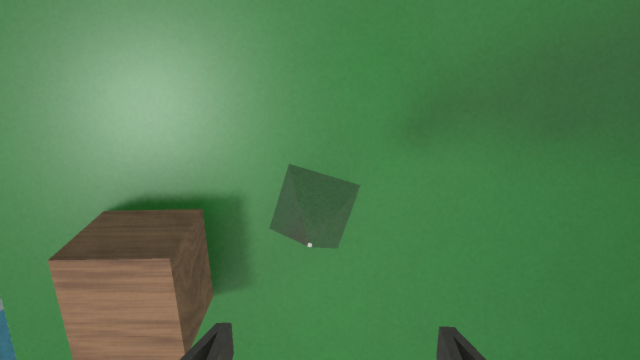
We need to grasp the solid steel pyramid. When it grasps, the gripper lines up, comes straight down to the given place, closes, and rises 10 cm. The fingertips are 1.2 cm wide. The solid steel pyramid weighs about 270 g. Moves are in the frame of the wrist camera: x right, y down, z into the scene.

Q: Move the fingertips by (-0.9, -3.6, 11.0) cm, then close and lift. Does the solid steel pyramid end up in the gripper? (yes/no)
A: no
